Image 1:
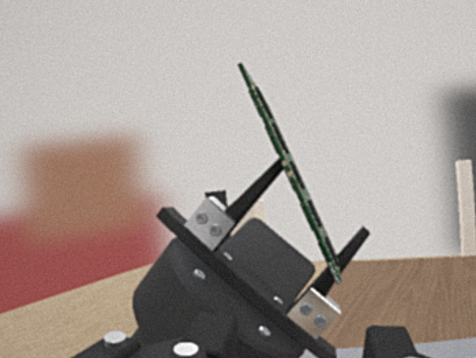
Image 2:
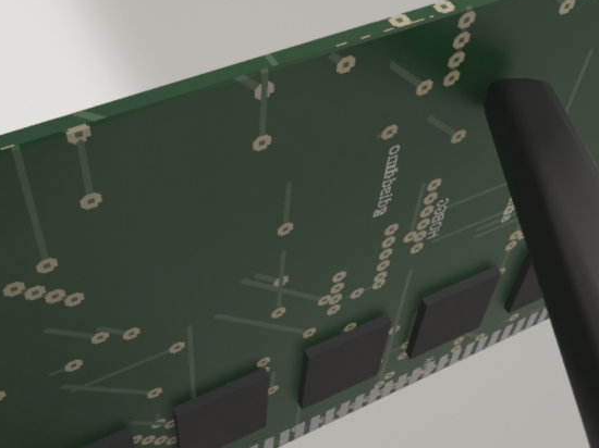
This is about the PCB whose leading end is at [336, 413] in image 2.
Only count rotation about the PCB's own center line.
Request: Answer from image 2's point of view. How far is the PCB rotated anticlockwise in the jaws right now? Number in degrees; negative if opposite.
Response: 25
